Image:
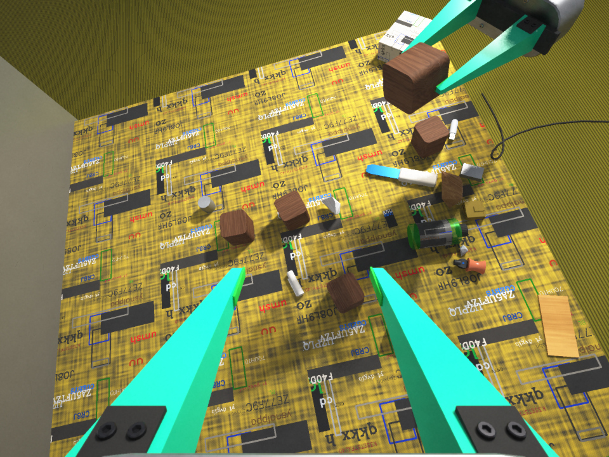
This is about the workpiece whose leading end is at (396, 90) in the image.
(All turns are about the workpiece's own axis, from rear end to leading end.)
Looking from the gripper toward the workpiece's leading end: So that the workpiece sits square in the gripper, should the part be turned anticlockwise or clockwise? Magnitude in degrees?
anticlockwise, 13°
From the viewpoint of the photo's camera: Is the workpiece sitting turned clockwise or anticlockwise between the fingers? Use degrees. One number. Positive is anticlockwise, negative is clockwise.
13
